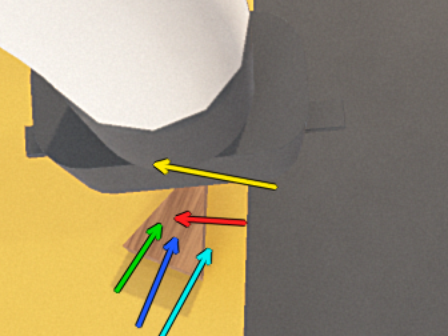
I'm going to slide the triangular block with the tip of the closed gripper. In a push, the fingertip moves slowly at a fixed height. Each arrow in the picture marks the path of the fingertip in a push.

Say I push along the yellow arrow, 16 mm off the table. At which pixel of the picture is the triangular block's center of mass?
(178, 228)

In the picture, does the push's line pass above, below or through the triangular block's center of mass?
Above it

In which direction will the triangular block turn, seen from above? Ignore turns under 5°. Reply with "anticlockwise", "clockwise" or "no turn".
anticlockwise
